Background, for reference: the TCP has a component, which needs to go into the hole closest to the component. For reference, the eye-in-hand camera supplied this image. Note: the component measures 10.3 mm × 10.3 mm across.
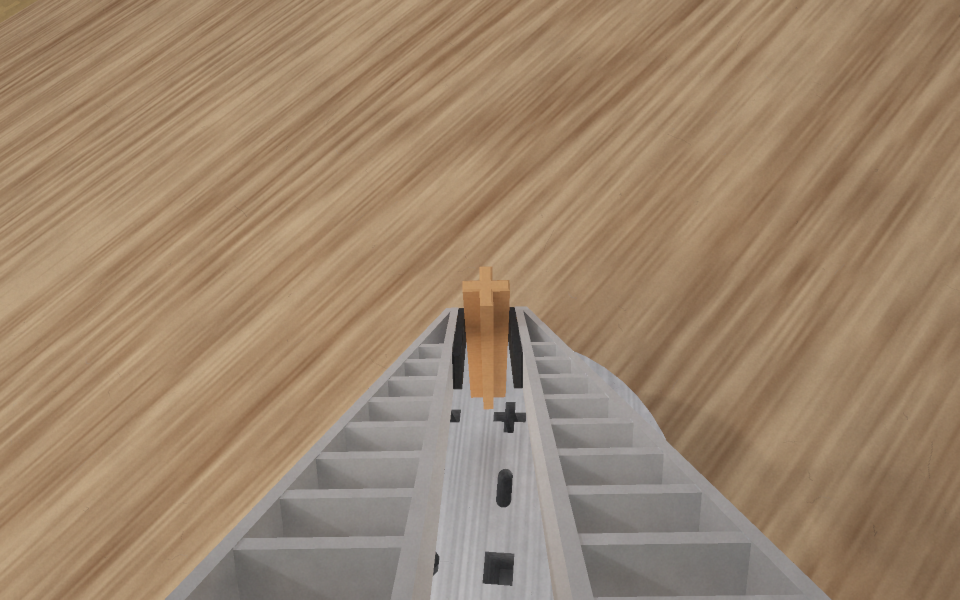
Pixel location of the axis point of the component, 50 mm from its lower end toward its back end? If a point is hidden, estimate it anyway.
[486, 305]
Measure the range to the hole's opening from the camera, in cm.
20.6 cm
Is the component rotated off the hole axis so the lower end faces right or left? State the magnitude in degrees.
left, 8 deg
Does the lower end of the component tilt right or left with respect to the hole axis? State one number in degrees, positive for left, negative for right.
8
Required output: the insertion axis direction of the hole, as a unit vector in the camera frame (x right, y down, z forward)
[0.18, 0.54, 0.82]
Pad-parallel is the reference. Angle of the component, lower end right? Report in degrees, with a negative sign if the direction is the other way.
0
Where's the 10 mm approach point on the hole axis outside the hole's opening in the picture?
[505, 404]
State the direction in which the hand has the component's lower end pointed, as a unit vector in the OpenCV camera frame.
[0.02, 0.53, 0.85]
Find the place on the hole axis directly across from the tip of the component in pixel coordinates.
[499, 388]
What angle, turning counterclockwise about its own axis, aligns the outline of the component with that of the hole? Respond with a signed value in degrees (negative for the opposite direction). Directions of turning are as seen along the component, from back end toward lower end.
-6
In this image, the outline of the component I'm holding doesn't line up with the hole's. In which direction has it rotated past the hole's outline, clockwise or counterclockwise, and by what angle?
Counterclockwise, 6°.
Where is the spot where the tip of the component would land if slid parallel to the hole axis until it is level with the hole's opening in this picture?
[499, 421]
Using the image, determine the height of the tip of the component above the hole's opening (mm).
22.1 mm
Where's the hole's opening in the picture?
[509, 417]
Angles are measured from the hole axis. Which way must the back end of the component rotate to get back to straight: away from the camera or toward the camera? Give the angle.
Away from the camera, 4°
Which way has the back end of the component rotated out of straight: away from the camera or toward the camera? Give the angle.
Toward the camera, 4°
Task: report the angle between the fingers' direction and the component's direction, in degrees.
47 deg
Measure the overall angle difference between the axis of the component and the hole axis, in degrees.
9 deg
